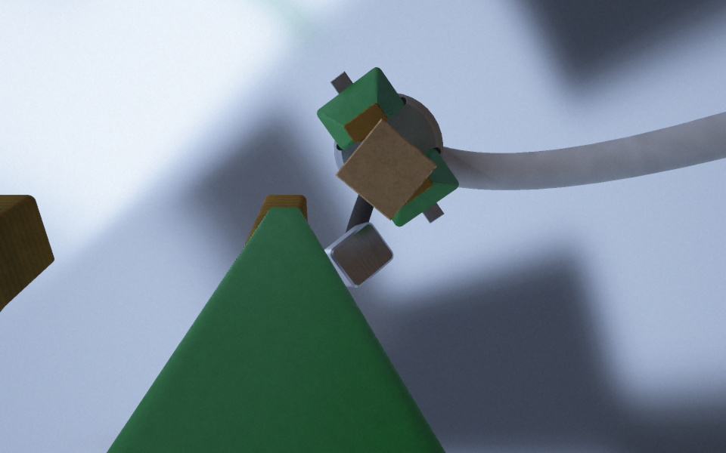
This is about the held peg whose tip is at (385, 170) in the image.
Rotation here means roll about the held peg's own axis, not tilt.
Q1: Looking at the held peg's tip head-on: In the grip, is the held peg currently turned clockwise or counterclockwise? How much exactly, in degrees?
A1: 15 degrees counterclockwise

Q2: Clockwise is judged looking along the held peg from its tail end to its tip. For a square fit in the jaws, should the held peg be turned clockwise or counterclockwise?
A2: counterclockwise
